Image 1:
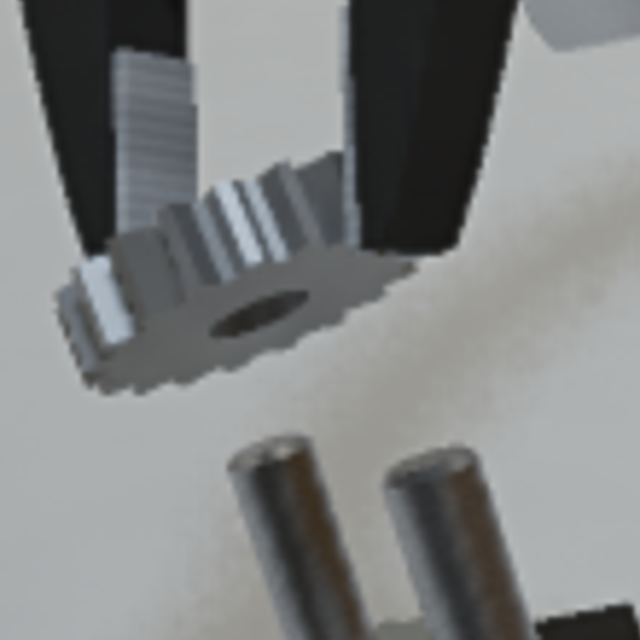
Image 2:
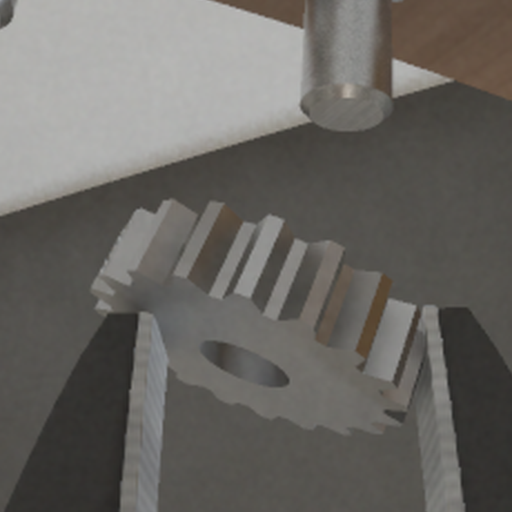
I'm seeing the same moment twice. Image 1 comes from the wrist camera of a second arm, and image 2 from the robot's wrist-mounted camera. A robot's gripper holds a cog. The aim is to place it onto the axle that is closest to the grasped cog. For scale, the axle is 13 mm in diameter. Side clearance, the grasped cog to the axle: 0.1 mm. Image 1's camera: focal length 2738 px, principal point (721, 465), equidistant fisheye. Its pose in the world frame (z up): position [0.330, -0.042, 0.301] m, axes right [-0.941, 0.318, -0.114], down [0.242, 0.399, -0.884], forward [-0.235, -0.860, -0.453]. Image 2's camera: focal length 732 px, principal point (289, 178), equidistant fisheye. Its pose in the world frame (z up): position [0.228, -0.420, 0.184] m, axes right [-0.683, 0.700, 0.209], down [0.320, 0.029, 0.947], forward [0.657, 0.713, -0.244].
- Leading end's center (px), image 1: (259, 314)
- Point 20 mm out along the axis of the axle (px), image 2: (342, 256)
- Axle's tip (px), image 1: (426, 459)
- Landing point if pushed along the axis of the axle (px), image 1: (318, 498)
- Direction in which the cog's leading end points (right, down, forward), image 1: [0.41, 0.90, -0.13]
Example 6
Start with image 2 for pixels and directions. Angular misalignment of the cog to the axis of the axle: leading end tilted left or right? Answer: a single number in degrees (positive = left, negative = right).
-17.4
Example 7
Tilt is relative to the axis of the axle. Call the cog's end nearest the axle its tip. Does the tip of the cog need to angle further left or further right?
Further left
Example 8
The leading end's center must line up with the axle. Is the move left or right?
Right
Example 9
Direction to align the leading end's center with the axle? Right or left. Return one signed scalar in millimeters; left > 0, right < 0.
-9
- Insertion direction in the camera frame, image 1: [0.28, 0.94, 0.22]
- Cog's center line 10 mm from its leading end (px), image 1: (228, 241)
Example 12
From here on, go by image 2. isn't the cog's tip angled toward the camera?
no
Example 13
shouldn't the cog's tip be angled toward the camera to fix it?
yes
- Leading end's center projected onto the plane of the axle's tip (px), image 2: (280, 145)
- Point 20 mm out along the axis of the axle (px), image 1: (377, 306)
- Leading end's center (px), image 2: (271, 300)
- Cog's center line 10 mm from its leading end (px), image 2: (244, 362)
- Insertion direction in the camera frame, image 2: [0.05, -0.93, 0.37]
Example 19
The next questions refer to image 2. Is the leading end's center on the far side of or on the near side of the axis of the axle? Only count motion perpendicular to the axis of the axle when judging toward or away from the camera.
Far side
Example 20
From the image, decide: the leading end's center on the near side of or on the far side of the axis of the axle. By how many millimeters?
11 mm to the far side
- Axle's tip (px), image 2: (346, 115)
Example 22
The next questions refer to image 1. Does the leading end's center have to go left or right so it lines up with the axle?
Right
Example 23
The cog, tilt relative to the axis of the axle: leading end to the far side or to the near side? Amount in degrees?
20.9° to the near side
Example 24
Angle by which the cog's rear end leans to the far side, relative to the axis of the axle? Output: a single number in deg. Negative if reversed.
+20.9
